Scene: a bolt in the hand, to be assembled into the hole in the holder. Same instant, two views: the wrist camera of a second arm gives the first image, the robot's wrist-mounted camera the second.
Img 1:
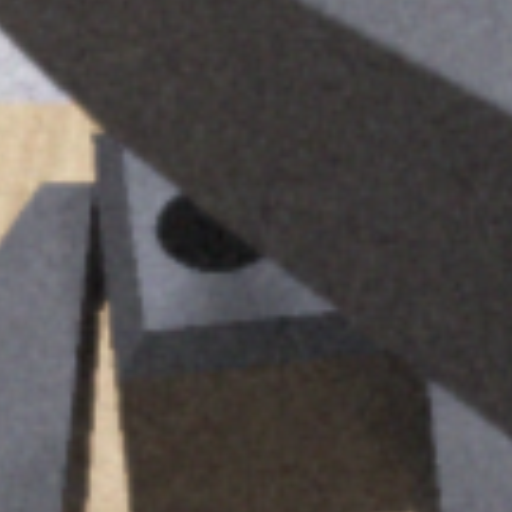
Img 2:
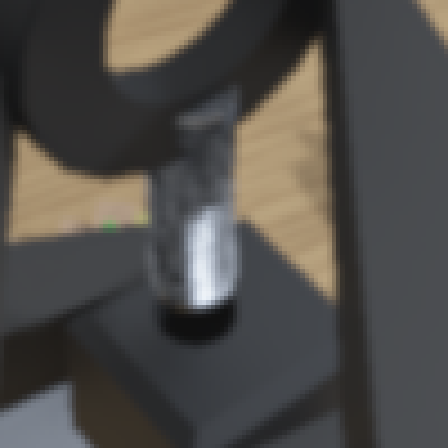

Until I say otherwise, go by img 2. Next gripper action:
Tilt the bolt's tail end 2° right, pivoting on its tip. Move the bolt 1 mm away from the camera. Then slide it straight in.
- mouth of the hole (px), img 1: x=217, y=227
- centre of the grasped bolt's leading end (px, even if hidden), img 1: x=231, y=155
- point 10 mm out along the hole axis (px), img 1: x=216, y=112
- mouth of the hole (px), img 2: x=195, y=311
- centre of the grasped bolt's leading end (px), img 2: x=192, y=276
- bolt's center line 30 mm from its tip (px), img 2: x=187, y=41
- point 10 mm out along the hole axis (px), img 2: x=198, y=247
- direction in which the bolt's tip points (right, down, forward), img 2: [0.03, 0.70, 0.71]
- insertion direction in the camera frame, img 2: [-0.01, 0.70, 0.71]
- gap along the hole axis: 7 mm
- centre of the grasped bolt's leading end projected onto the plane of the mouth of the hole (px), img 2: x=190, y=322
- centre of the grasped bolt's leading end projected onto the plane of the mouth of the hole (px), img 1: x=231, y=239
